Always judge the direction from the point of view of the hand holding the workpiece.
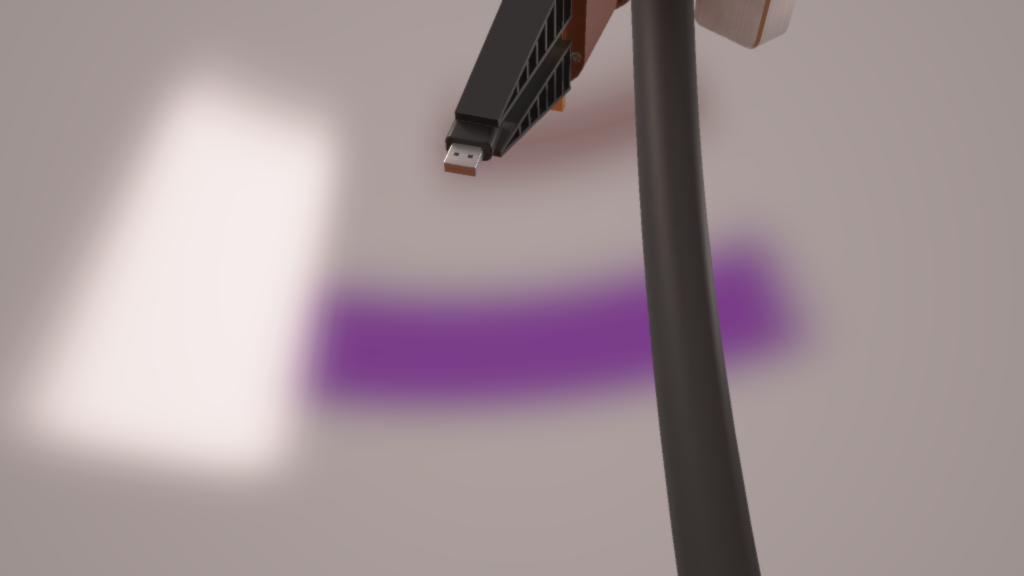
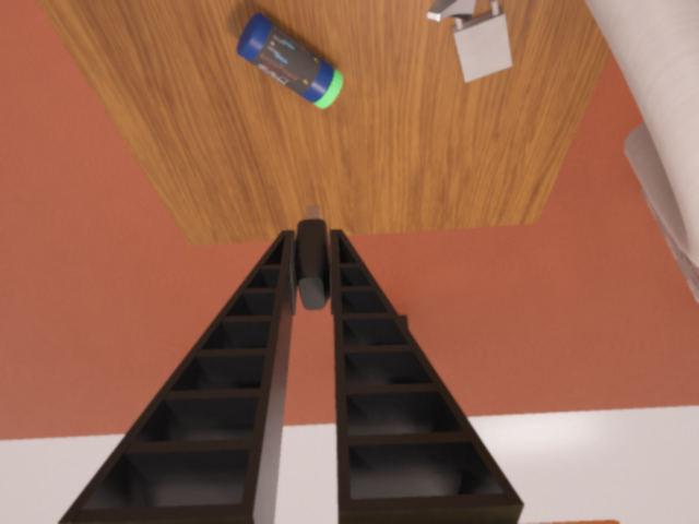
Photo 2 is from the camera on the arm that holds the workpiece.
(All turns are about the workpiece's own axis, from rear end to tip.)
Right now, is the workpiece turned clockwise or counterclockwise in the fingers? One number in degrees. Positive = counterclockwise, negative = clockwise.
4.3
